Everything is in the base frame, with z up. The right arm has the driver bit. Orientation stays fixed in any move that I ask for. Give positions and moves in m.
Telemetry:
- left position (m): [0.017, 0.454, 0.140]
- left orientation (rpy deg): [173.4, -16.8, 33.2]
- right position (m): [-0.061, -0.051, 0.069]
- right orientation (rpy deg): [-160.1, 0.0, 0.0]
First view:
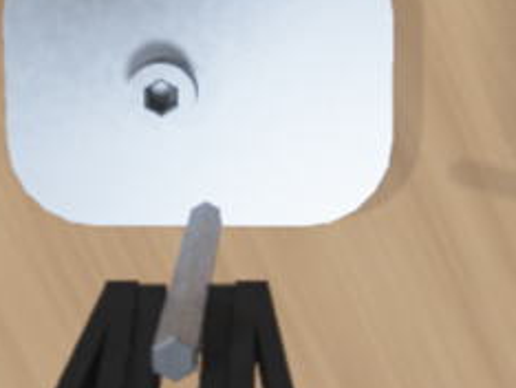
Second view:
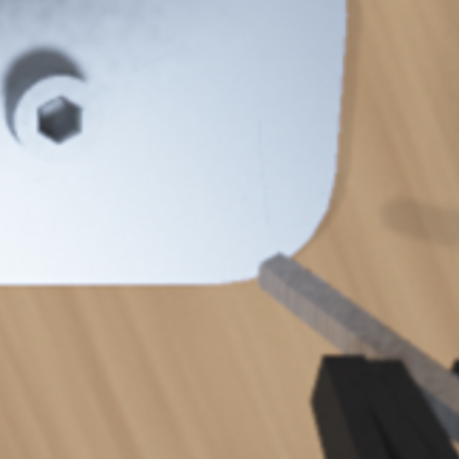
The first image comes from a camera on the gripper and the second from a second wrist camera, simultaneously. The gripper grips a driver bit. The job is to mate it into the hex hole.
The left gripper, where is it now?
[0.017, 0.454, 0.140]
